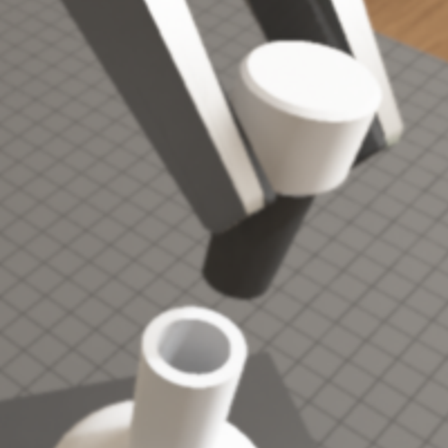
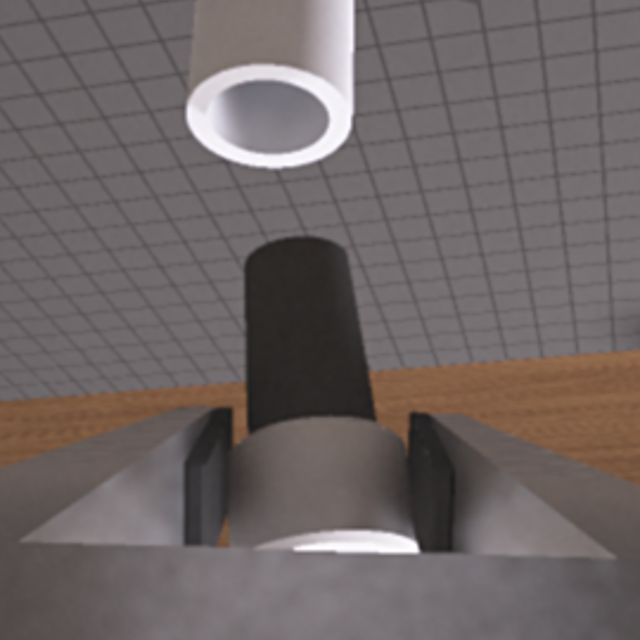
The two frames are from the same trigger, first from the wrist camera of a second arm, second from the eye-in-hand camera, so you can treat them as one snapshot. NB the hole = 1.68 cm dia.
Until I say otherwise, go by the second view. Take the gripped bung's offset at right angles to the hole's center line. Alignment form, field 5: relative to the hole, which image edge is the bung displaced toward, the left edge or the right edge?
Right edge
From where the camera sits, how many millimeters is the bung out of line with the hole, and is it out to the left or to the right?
4.5 mm, to the right
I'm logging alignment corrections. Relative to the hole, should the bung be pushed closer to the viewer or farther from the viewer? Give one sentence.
It should be pushed closer to the viewer.
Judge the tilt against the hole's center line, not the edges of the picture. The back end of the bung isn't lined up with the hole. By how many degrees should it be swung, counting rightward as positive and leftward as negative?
-7°
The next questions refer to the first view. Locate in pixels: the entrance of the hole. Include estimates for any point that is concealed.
[193, 345]
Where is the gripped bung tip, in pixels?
[236, 275]
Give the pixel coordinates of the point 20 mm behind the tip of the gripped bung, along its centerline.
[268, 190]
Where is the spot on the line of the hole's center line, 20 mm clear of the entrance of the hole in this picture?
[209, 280]
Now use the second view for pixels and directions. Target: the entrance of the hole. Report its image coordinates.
[269, 119]
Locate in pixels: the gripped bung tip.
[296, 263]
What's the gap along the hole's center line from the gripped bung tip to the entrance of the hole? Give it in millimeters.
21.2 mm
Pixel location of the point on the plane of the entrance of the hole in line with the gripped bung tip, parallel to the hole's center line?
[301, 131]
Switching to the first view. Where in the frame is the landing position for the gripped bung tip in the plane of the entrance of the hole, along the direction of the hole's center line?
[217, 345]
